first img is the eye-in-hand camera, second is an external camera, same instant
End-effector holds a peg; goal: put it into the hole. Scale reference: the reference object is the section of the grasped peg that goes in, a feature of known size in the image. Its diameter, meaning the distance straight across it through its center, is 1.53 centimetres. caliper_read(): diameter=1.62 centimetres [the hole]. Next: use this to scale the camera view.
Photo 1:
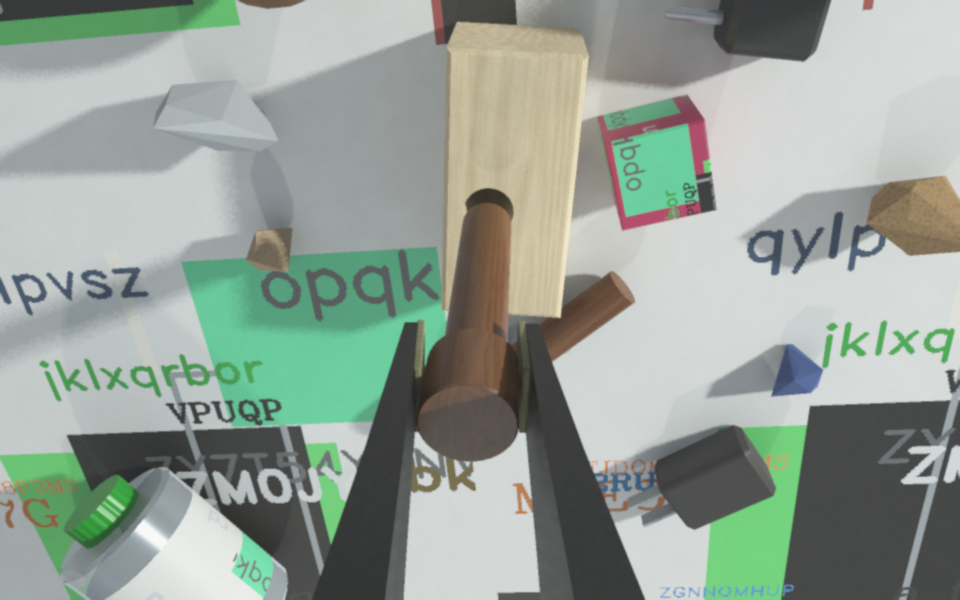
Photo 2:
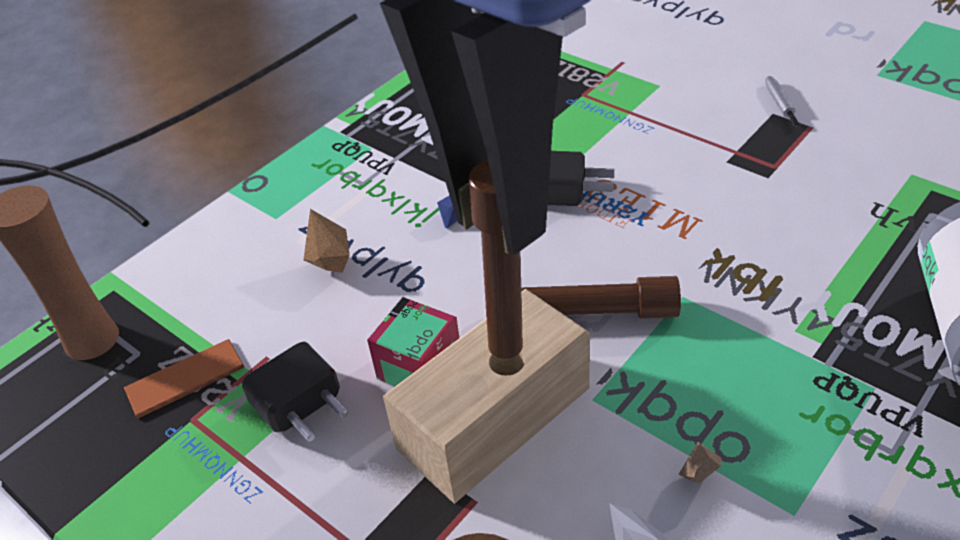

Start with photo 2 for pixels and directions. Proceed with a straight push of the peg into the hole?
Yes. It's lined up and straight, so push it straight in.
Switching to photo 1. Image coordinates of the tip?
(486, 225)
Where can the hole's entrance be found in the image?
(488, 211)
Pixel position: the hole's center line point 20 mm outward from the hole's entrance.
(486, 237)
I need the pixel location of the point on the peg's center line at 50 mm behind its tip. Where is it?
(478, 312)
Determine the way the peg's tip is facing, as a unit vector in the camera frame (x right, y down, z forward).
[0.05, -0.53, 0.85]
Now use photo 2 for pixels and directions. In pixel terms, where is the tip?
(505, 345)
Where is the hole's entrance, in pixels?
(506, 361)
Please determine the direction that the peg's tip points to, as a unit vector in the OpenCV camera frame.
[0.05, 0.73, 0.68]
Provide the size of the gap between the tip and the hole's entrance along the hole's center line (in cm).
1.09 cm
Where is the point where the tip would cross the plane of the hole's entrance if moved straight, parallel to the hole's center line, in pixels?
(506, 361)
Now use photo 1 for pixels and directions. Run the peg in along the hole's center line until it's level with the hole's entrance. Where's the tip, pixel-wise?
(488, 211)
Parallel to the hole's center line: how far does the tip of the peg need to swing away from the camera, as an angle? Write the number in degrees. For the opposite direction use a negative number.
2
